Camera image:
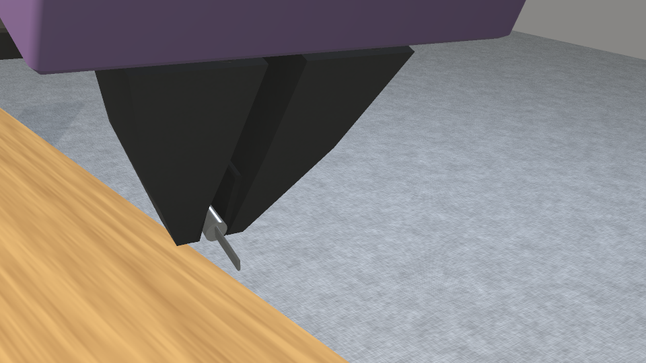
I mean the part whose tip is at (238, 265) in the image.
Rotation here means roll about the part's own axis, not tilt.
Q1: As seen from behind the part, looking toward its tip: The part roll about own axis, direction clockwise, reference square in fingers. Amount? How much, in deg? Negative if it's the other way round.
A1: 15.9
